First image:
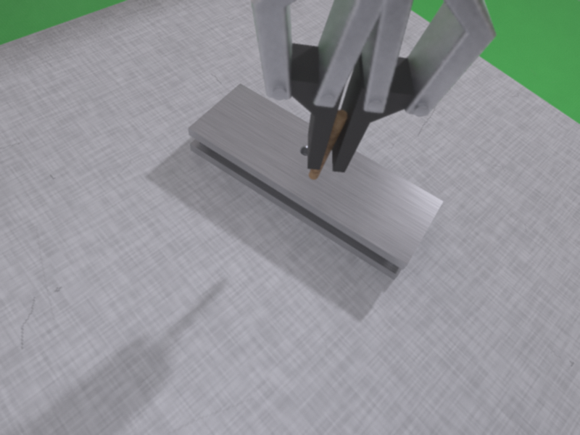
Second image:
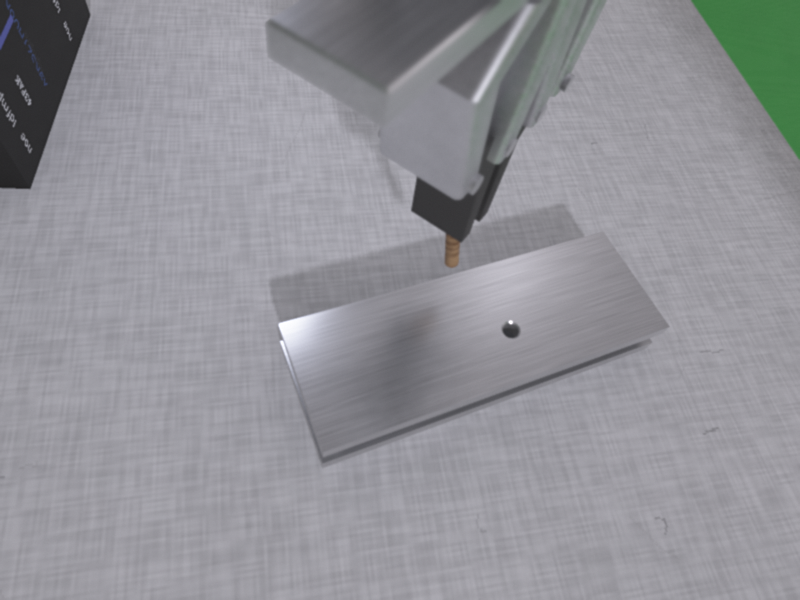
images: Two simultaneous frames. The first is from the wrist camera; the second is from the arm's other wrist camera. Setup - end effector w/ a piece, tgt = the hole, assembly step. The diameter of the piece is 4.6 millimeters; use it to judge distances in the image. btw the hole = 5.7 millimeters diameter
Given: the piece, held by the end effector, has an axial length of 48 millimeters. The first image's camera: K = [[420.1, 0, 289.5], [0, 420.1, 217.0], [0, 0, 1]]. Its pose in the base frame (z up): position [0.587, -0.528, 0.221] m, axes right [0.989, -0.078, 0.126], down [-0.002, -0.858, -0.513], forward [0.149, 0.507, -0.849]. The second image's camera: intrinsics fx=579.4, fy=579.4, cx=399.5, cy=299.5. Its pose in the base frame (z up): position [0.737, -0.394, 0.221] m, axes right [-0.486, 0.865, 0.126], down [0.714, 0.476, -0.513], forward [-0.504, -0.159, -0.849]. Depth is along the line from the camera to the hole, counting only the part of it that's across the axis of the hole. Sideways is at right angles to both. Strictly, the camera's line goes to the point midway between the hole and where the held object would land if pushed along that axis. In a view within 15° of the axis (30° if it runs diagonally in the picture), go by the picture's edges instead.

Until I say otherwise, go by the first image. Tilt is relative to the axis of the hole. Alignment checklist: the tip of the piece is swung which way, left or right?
left

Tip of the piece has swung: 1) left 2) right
1

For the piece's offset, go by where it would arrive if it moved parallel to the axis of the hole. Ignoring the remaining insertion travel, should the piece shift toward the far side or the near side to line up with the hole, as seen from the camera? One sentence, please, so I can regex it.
It should shift toward the far side.

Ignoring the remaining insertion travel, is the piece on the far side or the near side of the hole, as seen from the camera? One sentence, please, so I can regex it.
It is on the near side.

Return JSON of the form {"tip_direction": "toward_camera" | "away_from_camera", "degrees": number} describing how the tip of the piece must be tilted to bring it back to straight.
{"tip_direction": "toward_camera", "degrees": 10}

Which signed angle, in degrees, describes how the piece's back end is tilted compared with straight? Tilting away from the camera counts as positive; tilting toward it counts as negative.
-10°
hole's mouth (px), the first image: (305, 150)
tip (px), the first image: (313, 175)
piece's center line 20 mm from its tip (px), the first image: (323, 153)
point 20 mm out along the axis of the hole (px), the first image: (312, 123)
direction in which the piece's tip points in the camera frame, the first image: [-0.15, 0.35, 0.93]
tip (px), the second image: (451, 262)
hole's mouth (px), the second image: (511, 329)
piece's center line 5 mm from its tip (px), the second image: (452, 252)
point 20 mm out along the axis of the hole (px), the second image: (529, 299)
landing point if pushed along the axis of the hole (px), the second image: (442, 288)
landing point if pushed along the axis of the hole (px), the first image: (307, 194)
